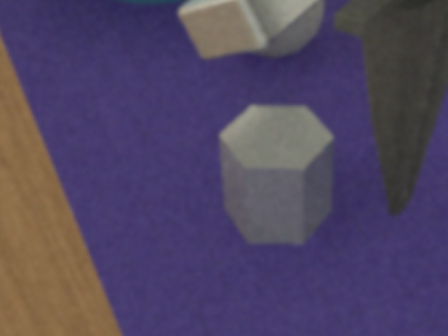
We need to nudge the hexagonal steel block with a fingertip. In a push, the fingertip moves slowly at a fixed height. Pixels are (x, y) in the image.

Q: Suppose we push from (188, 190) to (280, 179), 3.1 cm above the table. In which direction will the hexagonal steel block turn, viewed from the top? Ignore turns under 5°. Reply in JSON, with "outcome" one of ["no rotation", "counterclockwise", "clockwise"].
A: {"outcome": "counterclockwise"}
